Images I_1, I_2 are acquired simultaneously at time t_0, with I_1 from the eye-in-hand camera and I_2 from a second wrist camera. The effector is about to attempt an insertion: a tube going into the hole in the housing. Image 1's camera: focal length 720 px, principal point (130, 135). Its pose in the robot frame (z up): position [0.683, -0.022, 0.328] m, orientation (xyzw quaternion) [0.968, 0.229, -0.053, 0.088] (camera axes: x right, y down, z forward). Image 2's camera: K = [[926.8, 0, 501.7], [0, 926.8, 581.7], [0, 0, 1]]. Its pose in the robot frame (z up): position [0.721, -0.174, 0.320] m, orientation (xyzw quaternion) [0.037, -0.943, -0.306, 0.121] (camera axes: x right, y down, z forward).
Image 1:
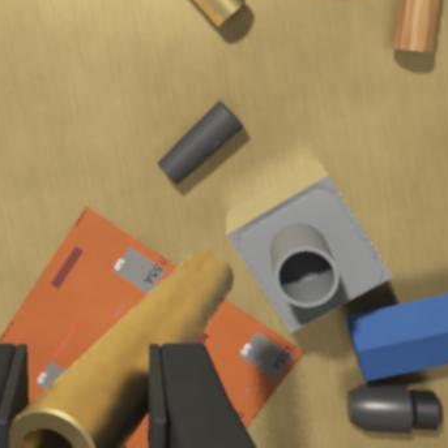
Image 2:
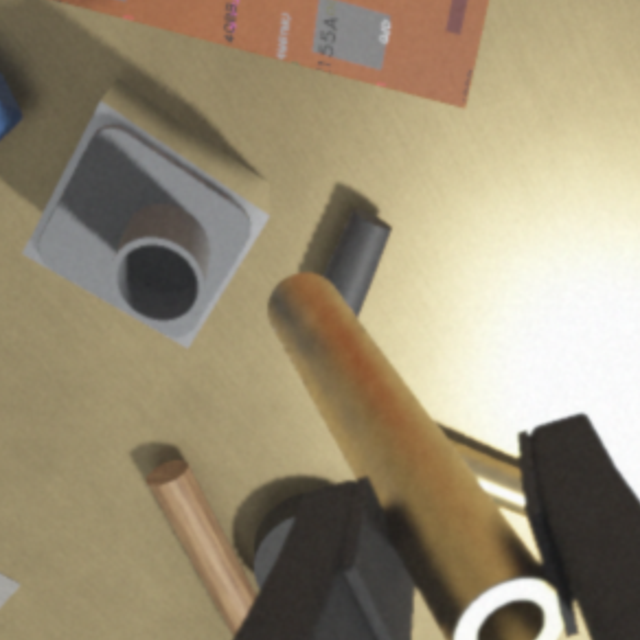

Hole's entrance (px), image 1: (306, 277)
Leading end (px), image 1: (206, 276)
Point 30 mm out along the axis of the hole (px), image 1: (315, 309)
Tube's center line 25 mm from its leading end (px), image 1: (188, 298)
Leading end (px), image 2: (304, 309)
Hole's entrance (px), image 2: (158, 283)
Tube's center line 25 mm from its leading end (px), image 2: (332, 352)
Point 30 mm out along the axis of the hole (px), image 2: (147, 327)
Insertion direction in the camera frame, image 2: [-0.21, -0.59, 0.78]
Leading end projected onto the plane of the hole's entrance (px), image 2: (300, 267)
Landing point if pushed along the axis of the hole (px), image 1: (210, 248)
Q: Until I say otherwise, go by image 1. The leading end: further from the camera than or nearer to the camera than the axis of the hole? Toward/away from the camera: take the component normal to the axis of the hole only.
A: Nearer
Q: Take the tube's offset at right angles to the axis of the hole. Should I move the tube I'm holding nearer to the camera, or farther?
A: I should move it farther.
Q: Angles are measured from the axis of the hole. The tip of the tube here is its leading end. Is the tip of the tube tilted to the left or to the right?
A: The tip is tilted to the right.
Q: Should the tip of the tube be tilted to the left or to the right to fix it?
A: The tip should be tilted to the left.
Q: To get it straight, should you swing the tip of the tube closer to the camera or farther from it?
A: closer
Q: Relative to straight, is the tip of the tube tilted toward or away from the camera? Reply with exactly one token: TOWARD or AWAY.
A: AWAY
